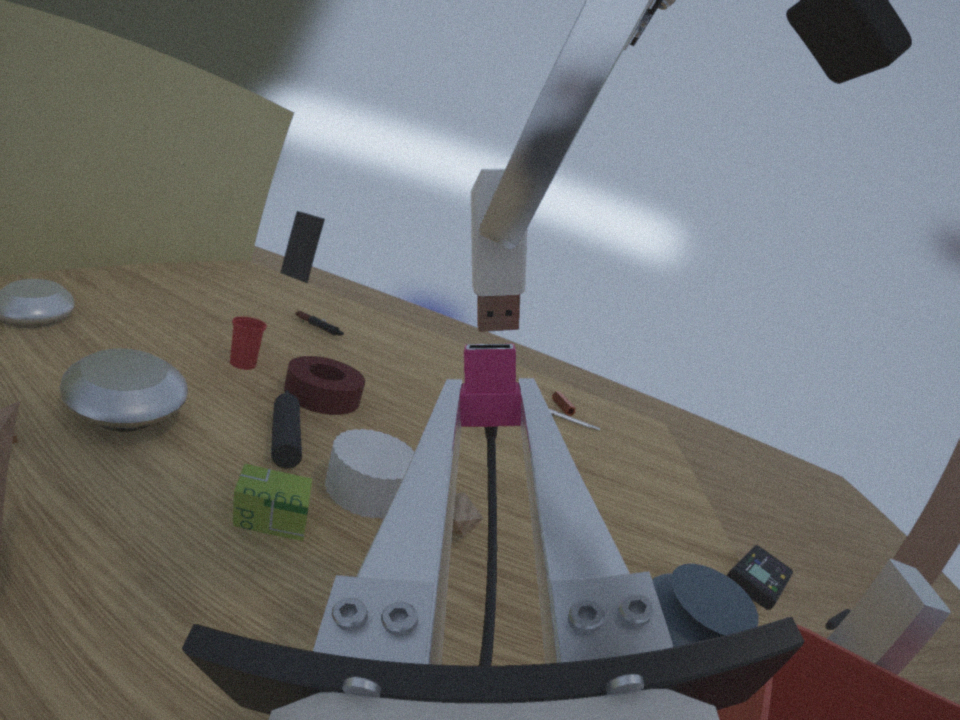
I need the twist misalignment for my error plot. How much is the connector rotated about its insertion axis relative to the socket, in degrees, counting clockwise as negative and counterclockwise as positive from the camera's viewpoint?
7.0°
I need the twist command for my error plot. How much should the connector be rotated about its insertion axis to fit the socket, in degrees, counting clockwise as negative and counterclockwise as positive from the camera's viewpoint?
-7.0°
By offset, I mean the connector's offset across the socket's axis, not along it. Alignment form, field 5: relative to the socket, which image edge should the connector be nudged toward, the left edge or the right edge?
Left edge
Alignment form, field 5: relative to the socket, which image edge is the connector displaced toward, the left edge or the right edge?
Right edge
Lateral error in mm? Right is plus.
3 mm
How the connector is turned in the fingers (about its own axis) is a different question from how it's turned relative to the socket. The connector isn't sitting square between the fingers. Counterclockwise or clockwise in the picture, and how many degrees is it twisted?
Counterclockwise, 10.7°
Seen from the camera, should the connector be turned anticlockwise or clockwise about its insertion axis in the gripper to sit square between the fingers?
Clockwise
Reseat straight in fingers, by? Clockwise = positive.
+10.7°
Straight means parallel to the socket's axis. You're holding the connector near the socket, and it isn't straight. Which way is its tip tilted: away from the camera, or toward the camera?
away
